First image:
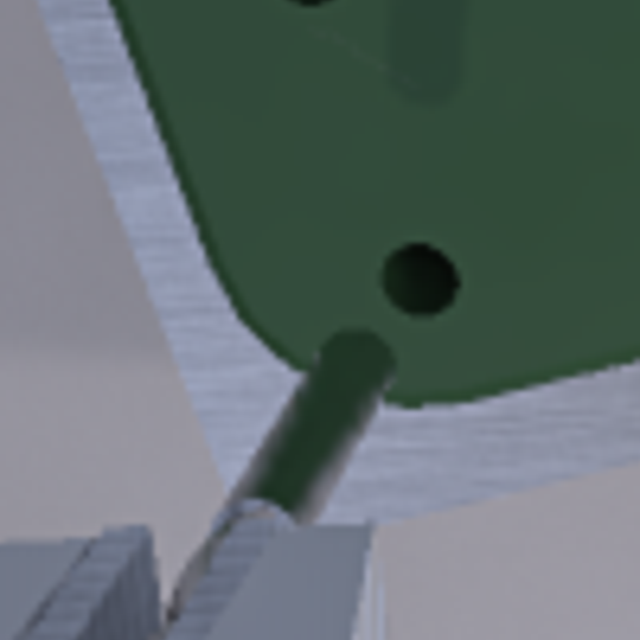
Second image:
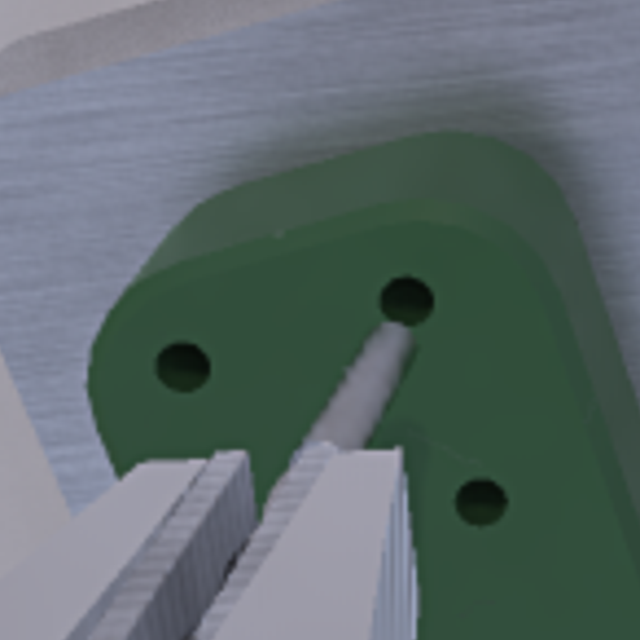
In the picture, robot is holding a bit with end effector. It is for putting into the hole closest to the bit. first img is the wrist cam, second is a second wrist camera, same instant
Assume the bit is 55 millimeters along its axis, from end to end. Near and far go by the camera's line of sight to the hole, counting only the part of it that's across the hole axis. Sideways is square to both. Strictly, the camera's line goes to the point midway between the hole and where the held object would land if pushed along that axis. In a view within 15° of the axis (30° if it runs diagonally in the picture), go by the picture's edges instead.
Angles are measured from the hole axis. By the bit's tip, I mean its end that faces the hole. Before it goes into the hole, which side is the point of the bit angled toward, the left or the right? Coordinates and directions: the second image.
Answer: It's angled toward the right.
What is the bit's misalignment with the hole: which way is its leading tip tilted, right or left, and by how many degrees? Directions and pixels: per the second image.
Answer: Right, 3.4 degrees
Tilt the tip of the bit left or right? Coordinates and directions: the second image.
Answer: Left
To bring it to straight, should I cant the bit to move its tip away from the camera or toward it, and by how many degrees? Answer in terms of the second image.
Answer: Tip away from the camera, 1.9°
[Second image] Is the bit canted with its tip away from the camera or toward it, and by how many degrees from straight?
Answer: Tip toward the camera, 1.9°
